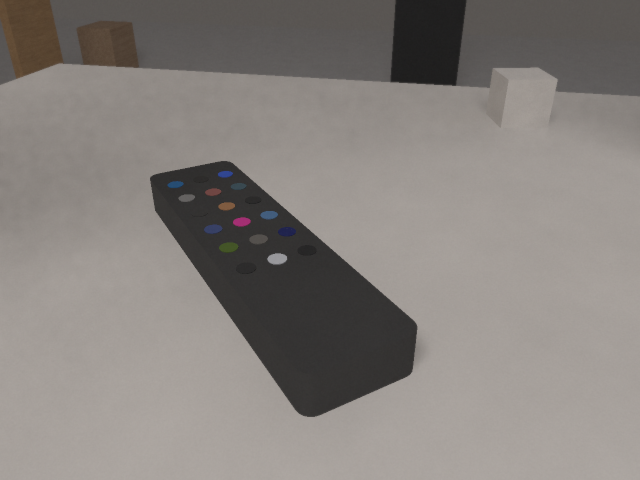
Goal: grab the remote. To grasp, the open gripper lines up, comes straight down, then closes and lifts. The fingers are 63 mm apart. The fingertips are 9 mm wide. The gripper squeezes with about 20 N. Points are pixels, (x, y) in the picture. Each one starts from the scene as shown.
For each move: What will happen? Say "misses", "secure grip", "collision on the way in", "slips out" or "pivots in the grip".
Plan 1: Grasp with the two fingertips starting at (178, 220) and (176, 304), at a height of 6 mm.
collision on the way in
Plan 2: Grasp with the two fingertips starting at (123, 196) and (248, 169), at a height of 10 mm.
secure grip
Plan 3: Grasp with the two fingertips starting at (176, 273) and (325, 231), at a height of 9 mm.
secure grip
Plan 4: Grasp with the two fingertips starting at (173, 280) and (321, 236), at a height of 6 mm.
secure grip
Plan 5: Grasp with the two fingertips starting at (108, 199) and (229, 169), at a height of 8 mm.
slips out
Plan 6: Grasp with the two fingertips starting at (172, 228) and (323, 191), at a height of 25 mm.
misses
